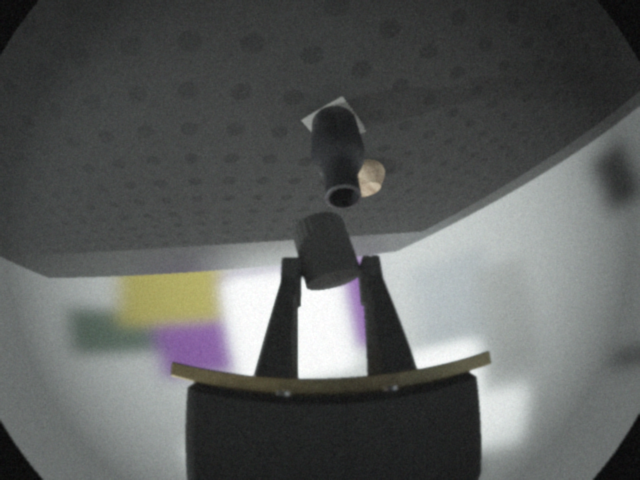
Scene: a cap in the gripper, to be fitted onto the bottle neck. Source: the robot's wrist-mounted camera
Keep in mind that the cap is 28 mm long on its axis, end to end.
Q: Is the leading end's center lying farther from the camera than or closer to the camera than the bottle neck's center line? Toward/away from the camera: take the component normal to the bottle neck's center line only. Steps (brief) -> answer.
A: Leading end at (317, 227), bottle neck at (343, 198)
Gap along the axis ≈ 20.4 mm
Pushed straight on, it lands at (317, 197)
Its miss has a component of 2.8 px closer to the camera
Scale that way ≈ 1.23 px/mm
Offset = 2.8 / 1.23 = 2.3 mm
Answer: Closer
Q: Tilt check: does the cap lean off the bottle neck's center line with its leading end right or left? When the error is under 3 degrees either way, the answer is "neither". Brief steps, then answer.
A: Leading end at (317, 227)
20 mm back along its center line: (329, 264)
If it were straight, that would be at (318, 264)
The difference has a component of 10.3 px right
At about 2.23 px/mm, that's 10.3 / 2.23 = 4.6 mm
Its tail end leans asin(4.6 / 20) = 13° that way, so its leading end points left
Answer: Left
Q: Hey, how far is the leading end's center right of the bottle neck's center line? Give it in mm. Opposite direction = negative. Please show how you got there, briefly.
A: Leading end at (317, 227), bottle neck at (343, 198)
Gap along the axis ≈ 20.4 mm
Pushed straight on, it lands at (317, 197)
Its miss has a component of 26.2 px left
Scale that way ≈ 1.83 px/mm
Offset = 26.2 / 1.83 = 14.3 mm
Answer: -14.3
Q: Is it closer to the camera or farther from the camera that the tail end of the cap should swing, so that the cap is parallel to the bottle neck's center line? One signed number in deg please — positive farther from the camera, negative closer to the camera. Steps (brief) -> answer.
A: Leading end at (317, 227)
20 mm back along its center line: (329, 264)
If it were straight, that would be at (318, 264)
The difference has a component of 1.6 px farther from the camera
At about 0.98 px/mm, that's 1.6 / 0.98 = 1.6 mm
Its tail end leans asin(1.6 / 20) = 5° that way, so its leading end points closer to the camera
Answer: -5
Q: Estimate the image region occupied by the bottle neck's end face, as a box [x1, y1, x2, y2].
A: [326, 185, 361, 209]
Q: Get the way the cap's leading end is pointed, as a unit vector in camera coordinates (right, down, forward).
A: [-0.25, -0.85, 0.47]
